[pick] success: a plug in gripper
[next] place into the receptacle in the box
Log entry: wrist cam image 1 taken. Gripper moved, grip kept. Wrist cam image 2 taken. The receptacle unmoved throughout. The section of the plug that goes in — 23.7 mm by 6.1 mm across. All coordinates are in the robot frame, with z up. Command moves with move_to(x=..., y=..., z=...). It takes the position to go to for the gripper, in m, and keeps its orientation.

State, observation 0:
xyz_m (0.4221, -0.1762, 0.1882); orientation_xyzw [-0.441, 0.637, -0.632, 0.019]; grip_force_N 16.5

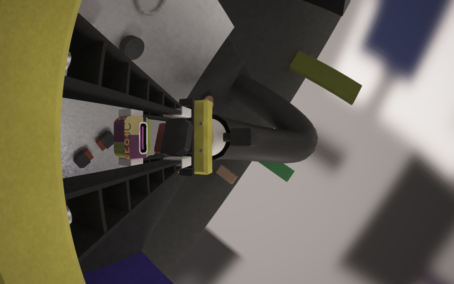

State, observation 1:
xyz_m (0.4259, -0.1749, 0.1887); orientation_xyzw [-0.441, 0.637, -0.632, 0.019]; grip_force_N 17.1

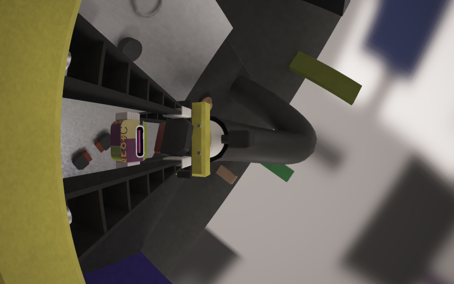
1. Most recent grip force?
17.1 N

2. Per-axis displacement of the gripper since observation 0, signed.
(0.0038, 0.0013, 0.0005)

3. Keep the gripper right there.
move_to(x=0.4259, y=-0.1749, z=0.1887)
